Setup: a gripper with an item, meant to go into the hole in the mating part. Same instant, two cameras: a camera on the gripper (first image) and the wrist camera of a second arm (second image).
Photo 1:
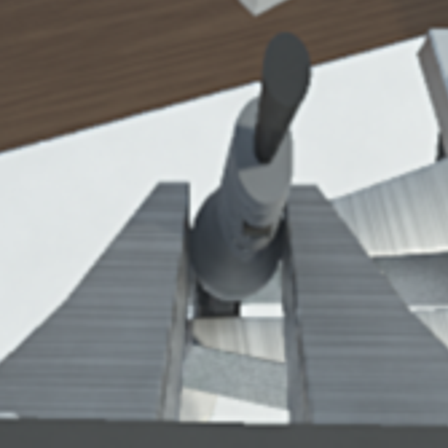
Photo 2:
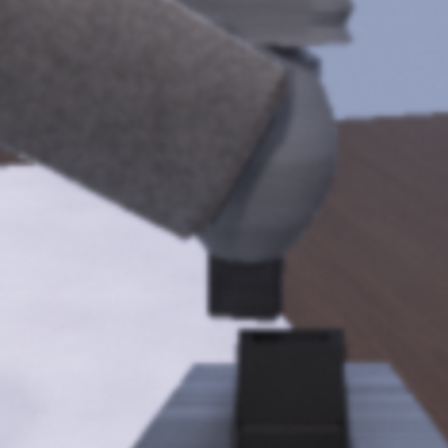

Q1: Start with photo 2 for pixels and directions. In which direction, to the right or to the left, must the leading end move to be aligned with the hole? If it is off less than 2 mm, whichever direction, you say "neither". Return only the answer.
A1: right
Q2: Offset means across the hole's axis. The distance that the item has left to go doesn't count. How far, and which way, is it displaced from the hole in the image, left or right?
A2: 4.2 mm left
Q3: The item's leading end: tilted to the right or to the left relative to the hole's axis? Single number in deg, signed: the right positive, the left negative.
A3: -1
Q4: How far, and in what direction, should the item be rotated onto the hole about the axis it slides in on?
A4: 9 degrees counterclockwise
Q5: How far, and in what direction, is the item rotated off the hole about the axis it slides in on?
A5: 9 degrees clockwise
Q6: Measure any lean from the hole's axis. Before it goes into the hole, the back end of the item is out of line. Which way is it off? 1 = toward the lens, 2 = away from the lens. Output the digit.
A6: 1
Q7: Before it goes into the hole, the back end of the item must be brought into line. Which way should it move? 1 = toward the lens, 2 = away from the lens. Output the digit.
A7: 2
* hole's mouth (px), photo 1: [216, 275]
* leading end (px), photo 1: [221, 293]
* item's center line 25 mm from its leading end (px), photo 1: [247, 203]
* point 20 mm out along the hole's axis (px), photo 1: [218, 209]
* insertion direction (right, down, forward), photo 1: [-0.02, 0.56, 0.83]
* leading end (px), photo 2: [245, 313]
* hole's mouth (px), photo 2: [291, 336]
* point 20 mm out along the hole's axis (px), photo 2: [291, 115]
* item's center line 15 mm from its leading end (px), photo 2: [248, 151]
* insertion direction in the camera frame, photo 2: [0.00, 0.98, 0.21]
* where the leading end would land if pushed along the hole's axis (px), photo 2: [245, 337]
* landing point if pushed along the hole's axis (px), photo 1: [220, 299]
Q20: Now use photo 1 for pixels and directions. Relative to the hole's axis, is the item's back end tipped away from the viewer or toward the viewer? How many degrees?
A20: 3° away
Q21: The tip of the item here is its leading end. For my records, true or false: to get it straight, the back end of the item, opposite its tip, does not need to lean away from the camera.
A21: True
